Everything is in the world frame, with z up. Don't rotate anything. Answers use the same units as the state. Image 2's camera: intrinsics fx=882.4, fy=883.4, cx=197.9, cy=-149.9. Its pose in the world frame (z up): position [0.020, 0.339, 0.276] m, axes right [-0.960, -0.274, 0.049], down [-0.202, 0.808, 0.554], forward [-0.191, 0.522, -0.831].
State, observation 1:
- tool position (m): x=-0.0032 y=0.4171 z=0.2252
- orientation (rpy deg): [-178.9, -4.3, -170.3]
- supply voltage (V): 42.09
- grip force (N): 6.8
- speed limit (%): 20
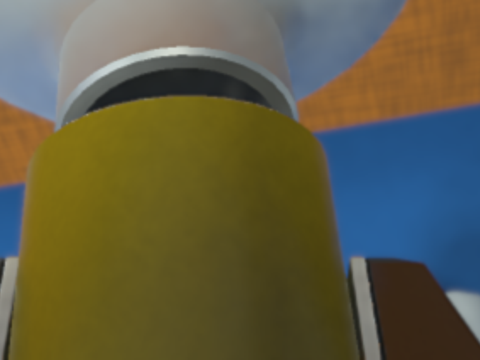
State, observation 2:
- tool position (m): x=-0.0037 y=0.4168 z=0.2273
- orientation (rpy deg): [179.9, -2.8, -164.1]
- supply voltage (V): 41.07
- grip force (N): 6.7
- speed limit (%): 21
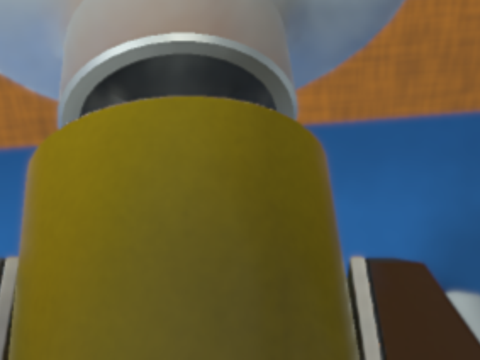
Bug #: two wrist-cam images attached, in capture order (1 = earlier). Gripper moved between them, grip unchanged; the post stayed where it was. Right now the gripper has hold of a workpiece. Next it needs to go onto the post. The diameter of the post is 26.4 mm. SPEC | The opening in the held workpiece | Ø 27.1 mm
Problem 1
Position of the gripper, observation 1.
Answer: x=-0.0032 y=0.4171 z=0.2252
